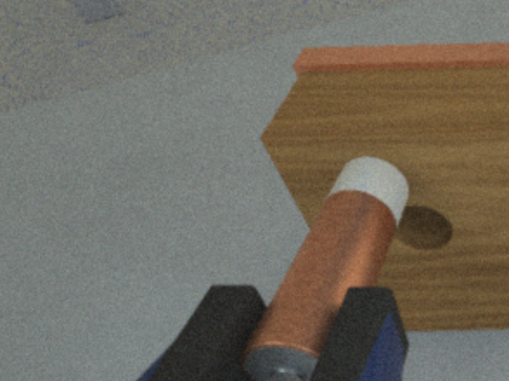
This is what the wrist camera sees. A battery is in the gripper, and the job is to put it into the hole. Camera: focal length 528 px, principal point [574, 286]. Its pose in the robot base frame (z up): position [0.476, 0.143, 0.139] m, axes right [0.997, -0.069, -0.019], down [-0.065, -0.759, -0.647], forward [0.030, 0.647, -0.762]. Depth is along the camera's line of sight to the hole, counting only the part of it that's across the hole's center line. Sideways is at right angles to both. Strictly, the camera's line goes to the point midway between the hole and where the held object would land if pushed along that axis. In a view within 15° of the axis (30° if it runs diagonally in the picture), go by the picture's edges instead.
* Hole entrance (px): [420, 230]
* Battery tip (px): [375, 184]
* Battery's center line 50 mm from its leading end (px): [290, 373]
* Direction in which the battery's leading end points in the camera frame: [0.00, -0.71, 0.70]
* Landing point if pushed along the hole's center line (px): [377, 180]
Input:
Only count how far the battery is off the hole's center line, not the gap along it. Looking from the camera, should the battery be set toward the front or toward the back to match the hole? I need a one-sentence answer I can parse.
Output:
It should be set toward the back.
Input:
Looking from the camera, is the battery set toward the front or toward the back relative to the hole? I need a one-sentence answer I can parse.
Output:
It is set toward the front.
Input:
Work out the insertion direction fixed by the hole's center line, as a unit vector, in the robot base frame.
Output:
[0.05, 1.00, 0.00]
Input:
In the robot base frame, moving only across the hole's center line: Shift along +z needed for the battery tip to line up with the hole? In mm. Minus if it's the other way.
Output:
-15.7
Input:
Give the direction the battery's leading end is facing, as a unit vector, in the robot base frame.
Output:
[0.06, 1.00, -0.07]
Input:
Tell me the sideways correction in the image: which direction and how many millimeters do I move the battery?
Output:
Right, 12.2 mm
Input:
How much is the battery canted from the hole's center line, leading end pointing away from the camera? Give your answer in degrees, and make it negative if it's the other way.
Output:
+4
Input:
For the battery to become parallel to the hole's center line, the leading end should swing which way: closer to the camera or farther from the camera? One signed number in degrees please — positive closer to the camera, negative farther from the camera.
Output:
+4
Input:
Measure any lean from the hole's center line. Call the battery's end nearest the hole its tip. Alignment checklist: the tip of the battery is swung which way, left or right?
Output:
right
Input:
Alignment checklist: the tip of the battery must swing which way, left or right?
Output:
left
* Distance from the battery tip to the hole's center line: 16.7 mm
